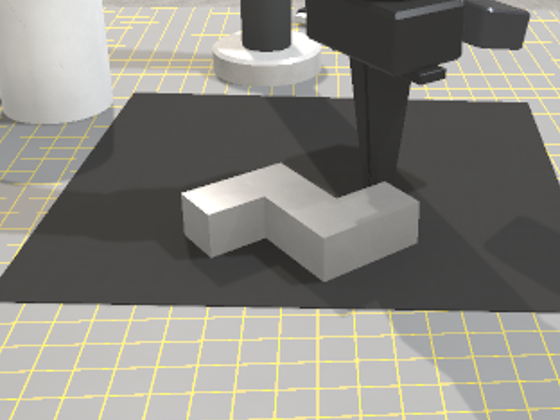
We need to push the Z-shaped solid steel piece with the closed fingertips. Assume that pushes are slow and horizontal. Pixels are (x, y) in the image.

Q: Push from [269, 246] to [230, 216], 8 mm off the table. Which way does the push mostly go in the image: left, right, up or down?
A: left

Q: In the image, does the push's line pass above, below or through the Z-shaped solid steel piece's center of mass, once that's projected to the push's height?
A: Below it

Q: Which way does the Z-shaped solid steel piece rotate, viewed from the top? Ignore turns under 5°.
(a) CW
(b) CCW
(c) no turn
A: a
